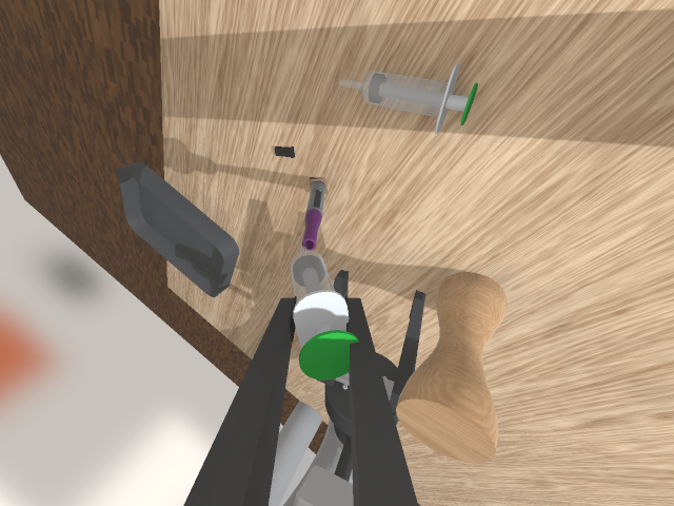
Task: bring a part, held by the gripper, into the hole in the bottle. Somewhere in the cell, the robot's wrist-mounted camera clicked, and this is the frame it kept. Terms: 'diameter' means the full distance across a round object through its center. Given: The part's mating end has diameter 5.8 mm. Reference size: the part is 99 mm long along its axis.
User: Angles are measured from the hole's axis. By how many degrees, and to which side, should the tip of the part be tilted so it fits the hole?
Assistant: 11° to the right
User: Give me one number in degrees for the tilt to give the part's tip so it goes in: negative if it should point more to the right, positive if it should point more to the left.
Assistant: -11°
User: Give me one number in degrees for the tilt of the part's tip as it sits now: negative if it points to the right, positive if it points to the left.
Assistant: +11°
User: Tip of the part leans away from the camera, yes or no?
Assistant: Yes
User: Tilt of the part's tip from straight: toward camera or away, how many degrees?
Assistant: Away, 8°
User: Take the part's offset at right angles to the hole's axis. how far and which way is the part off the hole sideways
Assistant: 3.6 mm left
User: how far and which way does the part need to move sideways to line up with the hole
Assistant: 3.6 mm right
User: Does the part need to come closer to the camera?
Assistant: Yes.
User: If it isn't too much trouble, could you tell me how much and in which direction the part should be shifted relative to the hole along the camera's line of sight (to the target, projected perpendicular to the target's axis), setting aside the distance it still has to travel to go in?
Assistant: 3.6 mm toward the camera
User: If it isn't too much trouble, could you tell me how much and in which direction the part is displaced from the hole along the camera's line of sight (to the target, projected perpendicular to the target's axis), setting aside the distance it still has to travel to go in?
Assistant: 3.6 mm away from the camera
